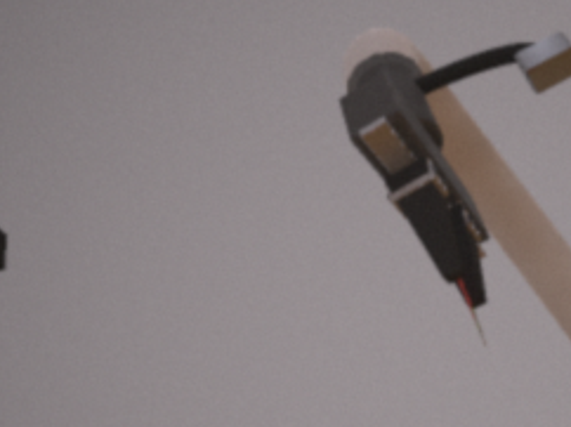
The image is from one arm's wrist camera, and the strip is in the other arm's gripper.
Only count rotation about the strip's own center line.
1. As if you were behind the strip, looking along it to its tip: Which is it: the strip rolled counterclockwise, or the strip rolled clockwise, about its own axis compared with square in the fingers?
counterclockwise
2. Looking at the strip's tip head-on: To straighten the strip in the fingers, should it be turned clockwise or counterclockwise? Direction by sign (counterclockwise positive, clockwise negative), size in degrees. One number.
14.3
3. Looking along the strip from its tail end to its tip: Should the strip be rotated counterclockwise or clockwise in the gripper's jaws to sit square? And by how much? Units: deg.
clockwise, 14.3°
